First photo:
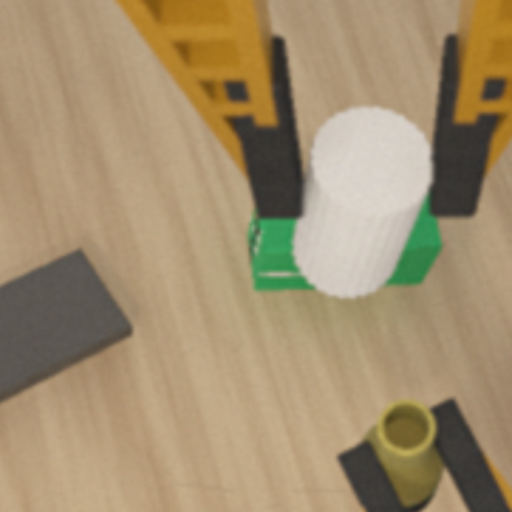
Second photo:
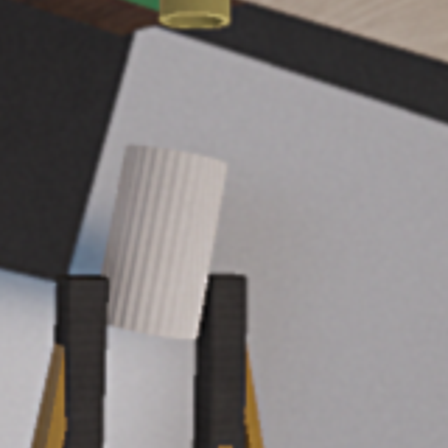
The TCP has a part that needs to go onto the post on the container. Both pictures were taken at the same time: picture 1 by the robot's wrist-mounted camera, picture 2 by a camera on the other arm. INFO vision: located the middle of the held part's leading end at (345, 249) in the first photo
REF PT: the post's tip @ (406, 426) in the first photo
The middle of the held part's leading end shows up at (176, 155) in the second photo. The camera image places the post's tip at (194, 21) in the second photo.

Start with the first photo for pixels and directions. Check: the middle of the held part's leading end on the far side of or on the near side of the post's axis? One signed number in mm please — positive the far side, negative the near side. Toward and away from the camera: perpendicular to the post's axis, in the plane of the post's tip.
+27.7
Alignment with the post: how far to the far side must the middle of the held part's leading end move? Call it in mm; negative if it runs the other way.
-27.7
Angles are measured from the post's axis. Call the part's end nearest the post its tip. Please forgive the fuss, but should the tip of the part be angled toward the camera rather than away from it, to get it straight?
No
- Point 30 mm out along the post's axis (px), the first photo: (412, 388)
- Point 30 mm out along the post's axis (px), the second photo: (192, 223)
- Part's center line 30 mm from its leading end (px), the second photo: (144, 325)
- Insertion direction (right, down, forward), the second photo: [0.01, -0.99, 0.12]
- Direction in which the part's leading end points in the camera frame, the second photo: [0.18, -0.98, 0.13]
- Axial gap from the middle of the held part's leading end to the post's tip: 17.7 mm
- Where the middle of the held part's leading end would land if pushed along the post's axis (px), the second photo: (178, 56)
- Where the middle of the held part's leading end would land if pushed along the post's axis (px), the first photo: (347, 283)
